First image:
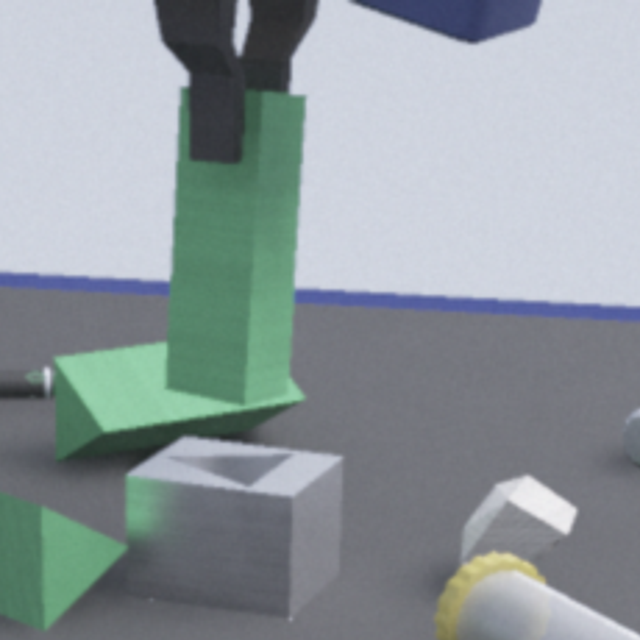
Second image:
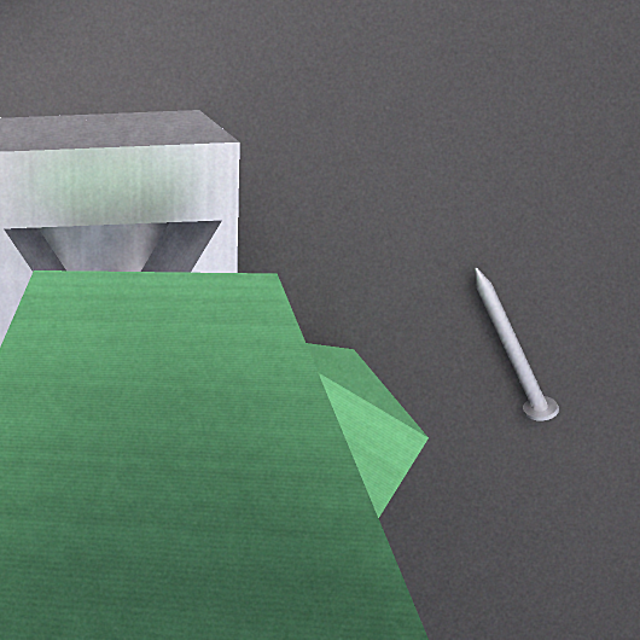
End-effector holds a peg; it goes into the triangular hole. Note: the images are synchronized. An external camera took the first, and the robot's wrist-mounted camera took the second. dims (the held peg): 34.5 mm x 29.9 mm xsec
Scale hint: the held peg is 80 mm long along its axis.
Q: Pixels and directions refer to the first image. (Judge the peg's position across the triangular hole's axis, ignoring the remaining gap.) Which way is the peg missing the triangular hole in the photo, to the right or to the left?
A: It's missing it to the left.

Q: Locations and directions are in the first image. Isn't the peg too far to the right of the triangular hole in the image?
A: No

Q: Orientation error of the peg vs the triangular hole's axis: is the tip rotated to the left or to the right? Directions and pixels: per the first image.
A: left

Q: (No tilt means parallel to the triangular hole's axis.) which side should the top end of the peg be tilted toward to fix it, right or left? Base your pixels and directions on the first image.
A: left

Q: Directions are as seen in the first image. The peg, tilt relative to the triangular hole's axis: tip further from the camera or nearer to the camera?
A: nearer

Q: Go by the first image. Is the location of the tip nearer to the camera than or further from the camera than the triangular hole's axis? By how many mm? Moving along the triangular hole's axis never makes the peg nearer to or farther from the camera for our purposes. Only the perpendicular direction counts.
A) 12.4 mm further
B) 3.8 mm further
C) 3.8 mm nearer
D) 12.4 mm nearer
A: C

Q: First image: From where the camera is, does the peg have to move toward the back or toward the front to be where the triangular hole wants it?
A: back

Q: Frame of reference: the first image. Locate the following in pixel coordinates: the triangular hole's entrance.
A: (236, 465)

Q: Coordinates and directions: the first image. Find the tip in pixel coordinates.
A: (232, 397)

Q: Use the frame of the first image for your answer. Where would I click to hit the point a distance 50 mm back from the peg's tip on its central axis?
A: (243, 208)

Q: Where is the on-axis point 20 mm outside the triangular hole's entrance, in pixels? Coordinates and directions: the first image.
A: (237, 394)

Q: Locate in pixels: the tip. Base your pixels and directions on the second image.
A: (153, 335)

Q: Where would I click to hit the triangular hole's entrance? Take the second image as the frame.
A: (114, 283)

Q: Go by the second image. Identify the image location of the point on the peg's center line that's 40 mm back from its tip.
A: (150, 529)

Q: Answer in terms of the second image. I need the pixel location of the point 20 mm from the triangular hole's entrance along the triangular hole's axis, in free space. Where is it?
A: (124, 335)

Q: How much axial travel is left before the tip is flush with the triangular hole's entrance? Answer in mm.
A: 20.3 mm

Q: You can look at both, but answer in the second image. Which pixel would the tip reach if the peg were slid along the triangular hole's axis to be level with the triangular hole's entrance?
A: (137, 282)

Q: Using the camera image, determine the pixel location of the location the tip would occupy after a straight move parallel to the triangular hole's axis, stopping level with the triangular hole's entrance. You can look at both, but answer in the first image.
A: (231, 469)
